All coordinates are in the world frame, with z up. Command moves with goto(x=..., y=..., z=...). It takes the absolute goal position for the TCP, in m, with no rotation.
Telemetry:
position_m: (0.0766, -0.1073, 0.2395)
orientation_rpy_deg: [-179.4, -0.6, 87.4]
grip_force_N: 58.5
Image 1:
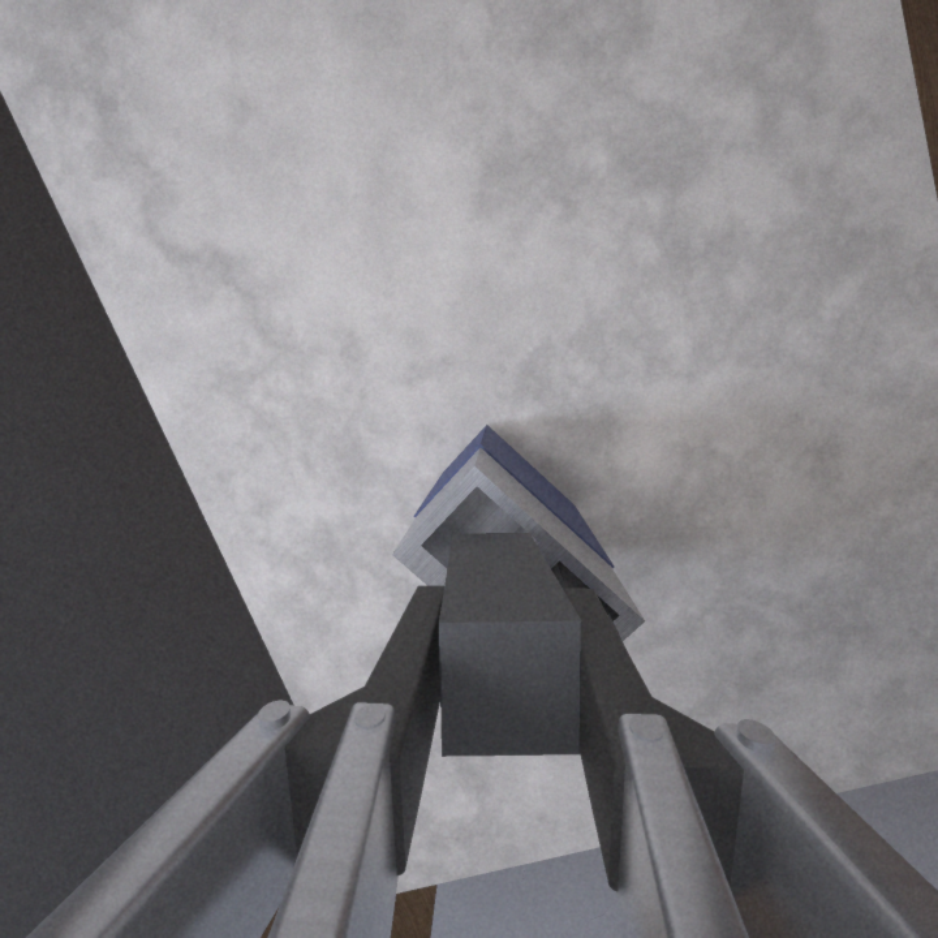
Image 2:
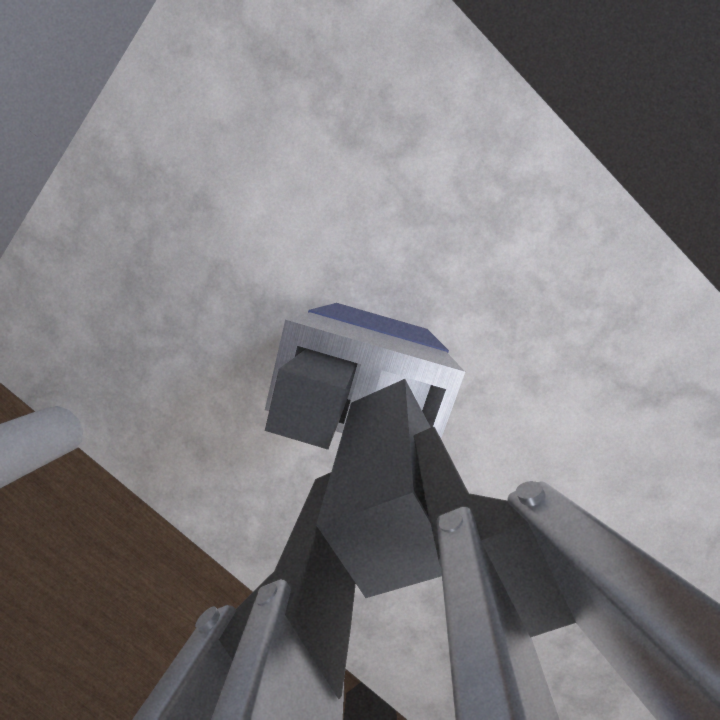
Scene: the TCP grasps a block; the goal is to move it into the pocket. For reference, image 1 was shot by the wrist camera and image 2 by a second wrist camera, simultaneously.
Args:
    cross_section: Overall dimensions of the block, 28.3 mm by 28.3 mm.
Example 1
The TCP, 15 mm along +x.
goto(x=0.0916, y=-0.1073, z=0.2395)
